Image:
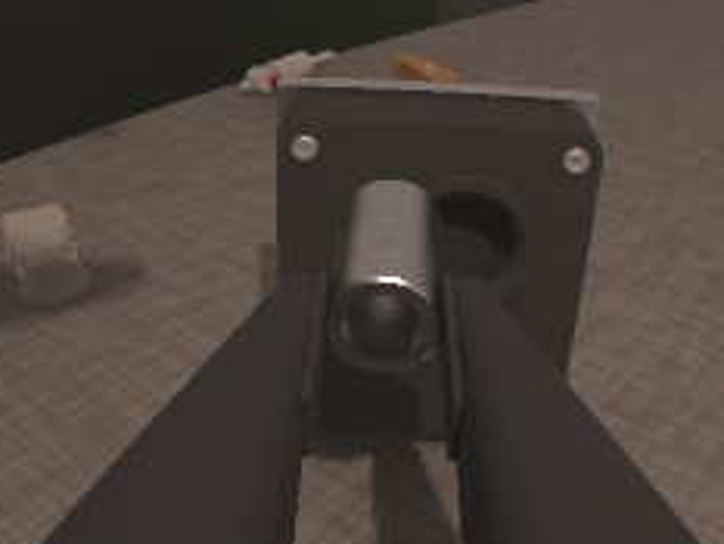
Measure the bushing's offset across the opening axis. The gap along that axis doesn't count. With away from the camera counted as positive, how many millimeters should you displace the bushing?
14.7 mm

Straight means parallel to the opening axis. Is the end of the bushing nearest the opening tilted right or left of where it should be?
right

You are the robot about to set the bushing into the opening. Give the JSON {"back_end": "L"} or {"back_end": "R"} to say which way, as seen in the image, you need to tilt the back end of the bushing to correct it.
{"back_end": "R"}

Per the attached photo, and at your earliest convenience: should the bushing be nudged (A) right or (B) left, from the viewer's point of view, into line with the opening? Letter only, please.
A

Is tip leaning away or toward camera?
toward

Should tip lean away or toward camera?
away

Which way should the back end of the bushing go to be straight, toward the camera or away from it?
Toward the camera, by 3°.
